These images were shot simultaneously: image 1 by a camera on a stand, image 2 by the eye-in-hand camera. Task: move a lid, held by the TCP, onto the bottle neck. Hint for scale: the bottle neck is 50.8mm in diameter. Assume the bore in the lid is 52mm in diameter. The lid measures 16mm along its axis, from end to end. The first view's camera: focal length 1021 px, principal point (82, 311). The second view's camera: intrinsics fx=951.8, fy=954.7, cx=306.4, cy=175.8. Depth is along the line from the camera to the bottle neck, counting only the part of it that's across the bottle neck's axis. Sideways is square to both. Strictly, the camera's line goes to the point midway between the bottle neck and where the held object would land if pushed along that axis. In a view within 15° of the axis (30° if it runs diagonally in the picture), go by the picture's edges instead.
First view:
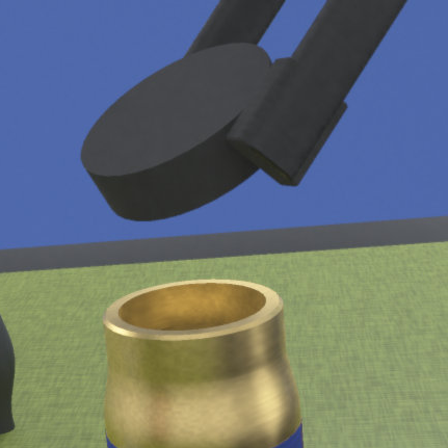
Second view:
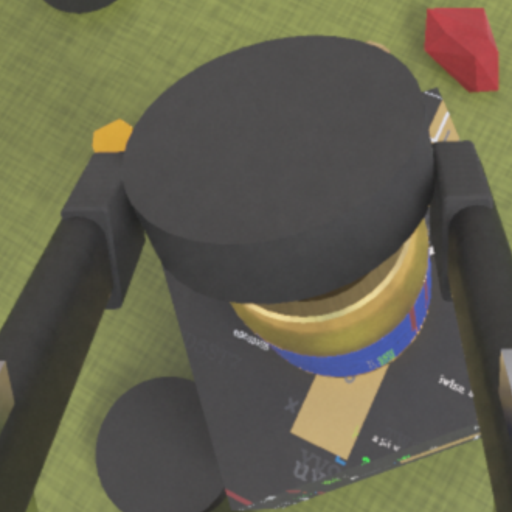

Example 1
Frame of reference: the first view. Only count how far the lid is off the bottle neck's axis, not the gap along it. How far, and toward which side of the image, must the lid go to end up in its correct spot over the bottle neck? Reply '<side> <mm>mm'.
left 5.6mm
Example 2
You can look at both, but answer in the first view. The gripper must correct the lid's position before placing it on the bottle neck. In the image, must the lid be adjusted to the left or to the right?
To the left
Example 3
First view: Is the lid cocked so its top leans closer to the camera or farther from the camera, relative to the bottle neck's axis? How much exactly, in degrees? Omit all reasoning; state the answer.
18.3° closer
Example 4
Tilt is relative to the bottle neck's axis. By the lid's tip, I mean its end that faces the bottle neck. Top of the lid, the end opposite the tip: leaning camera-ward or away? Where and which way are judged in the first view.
Camera-ward
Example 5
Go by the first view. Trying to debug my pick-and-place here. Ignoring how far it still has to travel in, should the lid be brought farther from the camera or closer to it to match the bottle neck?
Closer
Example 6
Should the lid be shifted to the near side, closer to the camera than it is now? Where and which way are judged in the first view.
Yes
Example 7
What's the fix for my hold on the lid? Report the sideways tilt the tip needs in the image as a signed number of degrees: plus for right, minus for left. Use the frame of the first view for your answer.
-22.3°
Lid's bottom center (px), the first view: (198, 153)
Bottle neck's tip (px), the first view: (191, 305)
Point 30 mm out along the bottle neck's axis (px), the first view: (181, 201)
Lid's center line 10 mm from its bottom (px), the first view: (181, 124)
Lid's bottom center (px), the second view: (290, 189)
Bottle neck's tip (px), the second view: (305, 214)
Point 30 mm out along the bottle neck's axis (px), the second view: (286, 173)
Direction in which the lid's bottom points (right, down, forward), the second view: [0.22, 0.72, 0.66]
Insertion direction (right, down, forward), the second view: [0.13, 0.32, 0.94]
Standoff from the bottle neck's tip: 41.6 mm
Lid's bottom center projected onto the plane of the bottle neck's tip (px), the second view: (316, 244)
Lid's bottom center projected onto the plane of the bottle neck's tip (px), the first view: (210, 297)
